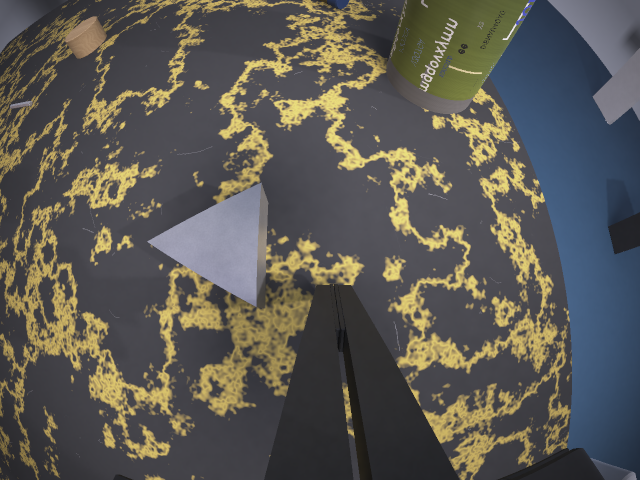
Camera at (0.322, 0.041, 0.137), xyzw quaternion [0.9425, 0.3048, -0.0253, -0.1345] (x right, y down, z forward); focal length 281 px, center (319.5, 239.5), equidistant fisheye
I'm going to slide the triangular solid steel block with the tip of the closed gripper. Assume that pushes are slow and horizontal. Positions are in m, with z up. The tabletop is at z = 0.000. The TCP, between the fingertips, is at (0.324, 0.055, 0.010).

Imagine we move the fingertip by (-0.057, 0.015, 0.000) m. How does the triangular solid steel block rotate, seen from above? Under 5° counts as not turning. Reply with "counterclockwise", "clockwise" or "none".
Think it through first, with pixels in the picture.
The push goes from (333, 294) to (255, 200).
In the picture, it goes mostly up.
The center of mass is at (224, 247).
The push's line passes right of the center of mass.
Pushing up, right of the center of mass, turns it counterclockwise.
Answer: counterclockwise
